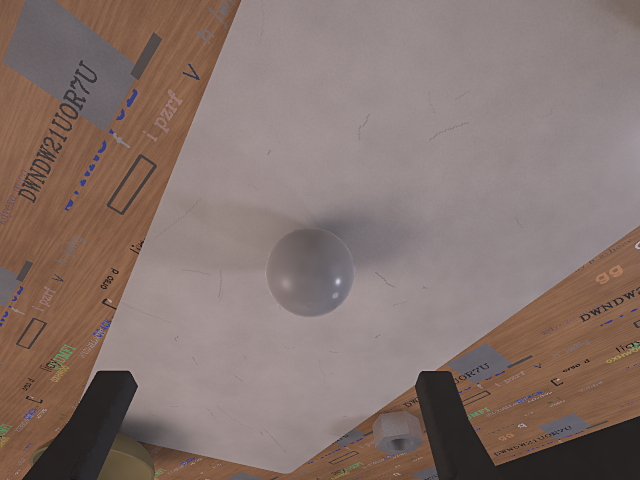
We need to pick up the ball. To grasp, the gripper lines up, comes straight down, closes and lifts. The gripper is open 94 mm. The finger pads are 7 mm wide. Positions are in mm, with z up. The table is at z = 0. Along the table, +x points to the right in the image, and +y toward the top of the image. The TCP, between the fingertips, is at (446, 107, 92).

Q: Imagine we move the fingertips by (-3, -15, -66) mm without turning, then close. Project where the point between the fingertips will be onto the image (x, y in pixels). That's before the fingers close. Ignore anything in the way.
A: (284, 277)

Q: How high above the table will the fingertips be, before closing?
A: 26 mm

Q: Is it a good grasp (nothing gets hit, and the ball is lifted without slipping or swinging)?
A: Yes

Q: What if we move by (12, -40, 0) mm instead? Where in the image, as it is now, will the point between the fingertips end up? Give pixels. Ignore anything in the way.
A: (315, 433)

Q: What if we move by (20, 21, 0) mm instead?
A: (339, 337)

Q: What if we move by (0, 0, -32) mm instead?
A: (284, 307)

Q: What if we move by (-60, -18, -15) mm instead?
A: (133, 370)

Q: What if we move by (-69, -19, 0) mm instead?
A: (93, 411)

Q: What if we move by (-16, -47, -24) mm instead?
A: (255, 390)

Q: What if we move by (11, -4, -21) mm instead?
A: (312, 334)

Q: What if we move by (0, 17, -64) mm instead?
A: (286, 229)
